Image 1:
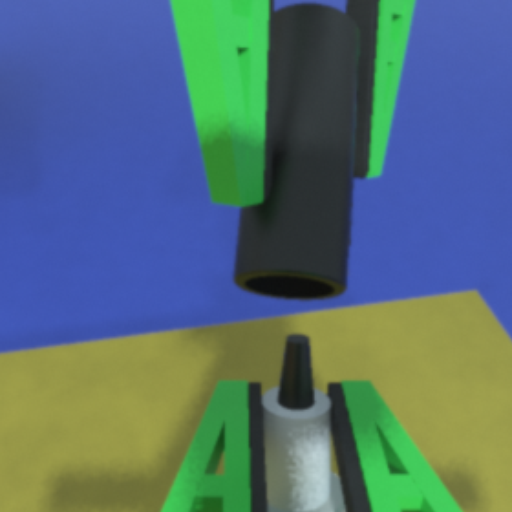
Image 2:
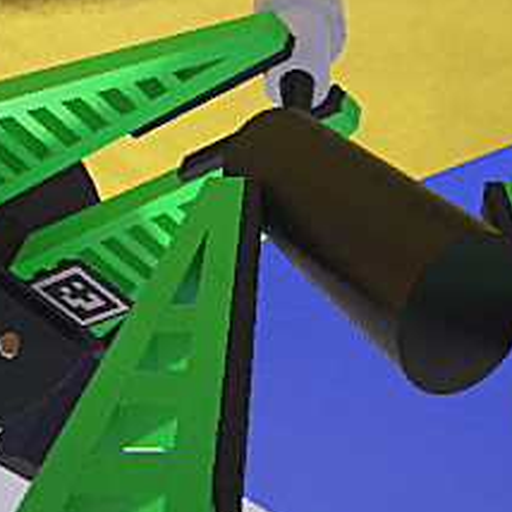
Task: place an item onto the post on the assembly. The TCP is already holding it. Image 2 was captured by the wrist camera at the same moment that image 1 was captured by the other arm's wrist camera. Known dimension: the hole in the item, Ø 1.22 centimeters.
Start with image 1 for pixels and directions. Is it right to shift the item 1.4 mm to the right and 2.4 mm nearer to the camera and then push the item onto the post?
Not yet. That move goes the wrong way. Swing the item's rear end 2° to the left and 32° nearer to the camera, pivoting on its leading end. Move the item 1.4 mm to the right and 2.4 mm further from the camera. Then guide it straight on.
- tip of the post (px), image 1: [298, 338]
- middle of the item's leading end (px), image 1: [289, 287]
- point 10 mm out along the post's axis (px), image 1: [300, 270]
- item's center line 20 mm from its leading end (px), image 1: [299, 152]
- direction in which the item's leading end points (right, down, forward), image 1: [-0.10, 0.96, -0.26]
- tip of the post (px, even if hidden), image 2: [296, 123]
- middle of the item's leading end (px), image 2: [274, 161]
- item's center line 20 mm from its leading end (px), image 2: [355, 225]
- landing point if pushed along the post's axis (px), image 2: [276, 124]
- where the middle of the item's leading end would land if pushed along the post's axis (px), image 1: [287, 344]

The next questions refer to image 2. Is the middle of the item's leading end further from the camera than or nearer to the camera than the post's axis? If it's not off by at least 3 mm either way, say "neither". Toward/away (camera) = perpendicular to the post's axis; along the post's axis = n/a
neither
